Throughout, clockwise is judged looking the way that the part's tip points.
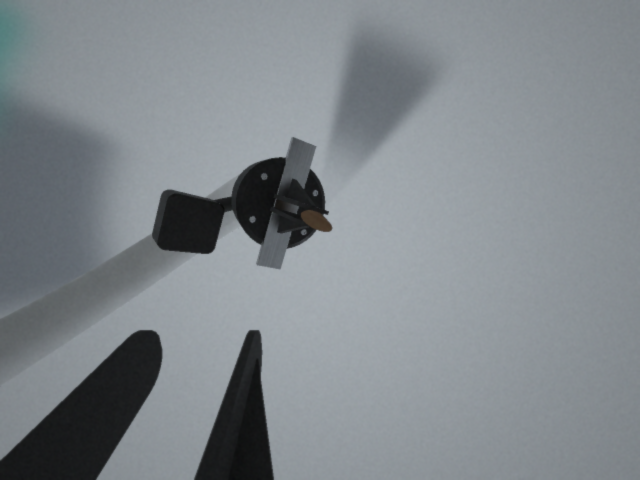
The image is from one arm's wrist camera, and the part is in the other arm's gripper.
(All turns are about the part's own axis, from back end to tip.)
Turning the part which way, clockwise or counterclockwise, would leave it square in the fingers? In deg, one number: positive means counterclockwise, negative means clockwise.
-12
